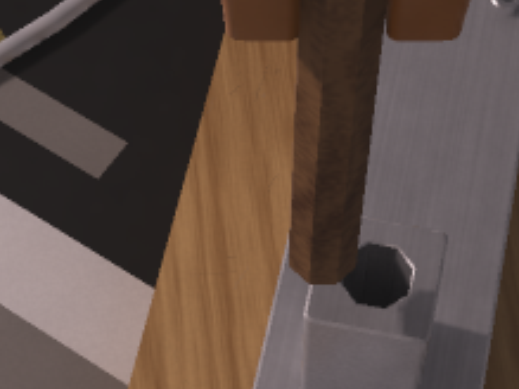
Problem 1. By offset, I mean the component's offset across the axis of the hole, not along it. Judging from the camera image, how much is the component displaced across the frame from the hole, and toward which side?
6.4 mm toward the left

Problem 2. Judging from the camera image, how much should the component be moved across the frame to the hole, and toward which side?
6.4 mm toward the right

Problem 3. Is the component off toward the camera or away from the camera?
toward the camera

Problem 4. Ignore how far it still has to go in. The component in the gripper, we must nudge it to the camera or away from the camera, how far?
Away from the camera, 2.6 mm.

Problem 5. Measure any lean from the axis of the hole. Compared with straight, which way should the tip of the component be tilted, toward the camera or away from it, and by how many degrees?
Away from the camera, 2°

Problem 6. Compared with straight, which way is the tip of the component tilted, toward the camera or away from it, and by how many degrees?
Toward the camera, 2°
